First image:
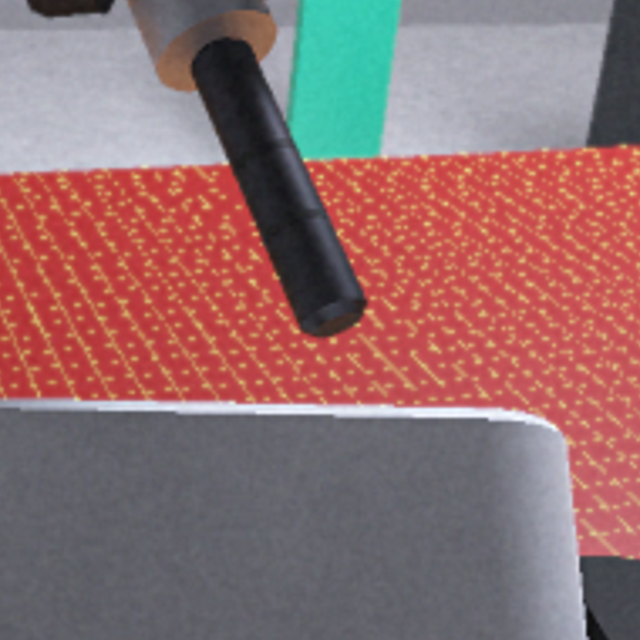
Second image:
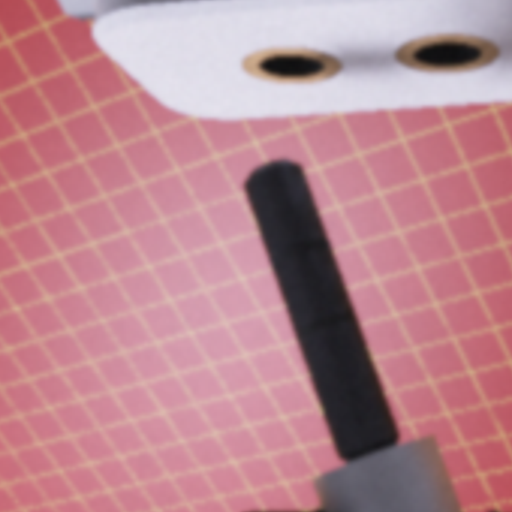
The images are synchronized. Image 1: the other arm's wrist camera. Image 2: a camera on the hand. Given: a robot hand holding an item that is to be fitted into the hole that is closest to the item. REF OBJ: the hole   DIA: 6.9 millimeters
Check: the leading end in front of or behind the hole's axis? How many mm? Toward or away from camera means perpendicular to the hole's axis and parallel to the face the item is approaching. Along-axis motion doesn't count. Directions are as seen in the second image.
Behind, 0.2 mm
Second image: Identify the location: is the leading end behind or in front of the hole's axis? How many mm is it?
Behind, 0.2 mm
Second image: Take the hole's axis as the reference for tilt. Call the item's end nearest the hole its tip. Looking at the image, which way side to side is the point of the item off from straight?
Left
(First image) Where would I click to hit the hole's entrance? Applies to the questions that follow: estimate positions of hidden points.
(319, 449)
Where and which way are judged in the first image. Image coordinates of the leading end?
(338, 325)
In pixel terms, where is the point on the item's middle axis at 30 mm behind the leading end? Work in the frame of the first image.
(217, 52)
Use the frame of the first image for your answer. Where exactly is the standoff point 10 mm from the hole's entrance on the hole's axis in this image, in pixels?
(315, 334)
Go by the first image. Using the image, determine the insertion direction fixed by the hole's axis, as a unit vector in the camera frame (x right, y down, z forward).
[-0.02, 0.92, -0.38]
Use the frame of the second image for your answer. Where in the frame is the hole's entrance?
(291, 66)
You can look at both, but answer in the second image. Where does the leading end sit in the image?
(269, 167)
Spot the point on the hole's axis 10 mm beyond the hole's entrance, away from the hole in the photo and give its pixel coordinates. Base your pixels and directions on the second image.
(289, 160)
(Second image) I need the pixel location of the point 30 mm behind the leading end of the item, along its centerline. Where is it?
(373, 456)
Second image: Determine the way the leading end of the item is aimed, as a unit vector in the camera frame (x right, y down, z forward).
[-0.33, -0.92, 0.22]
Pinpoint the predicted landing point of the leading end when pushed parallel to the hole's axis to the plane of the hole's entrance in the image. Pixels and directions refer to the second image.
(272, 66)
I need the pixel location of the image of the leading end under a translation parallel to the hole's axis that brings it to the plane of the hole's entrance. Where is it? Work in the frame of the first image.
(343, 448)
